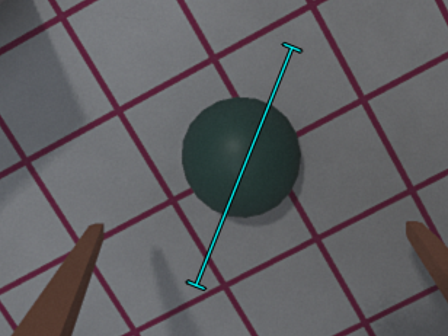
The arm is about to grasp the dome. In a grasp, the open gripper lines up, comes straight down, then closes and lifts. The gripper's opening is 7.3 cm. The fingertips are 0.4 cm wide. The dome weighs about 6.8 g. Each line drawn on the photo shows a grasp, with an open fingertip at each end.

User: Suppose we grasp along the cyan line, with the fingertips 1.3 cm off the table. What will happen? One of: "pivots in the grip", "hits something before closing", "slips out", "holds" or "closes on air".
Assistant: slips out
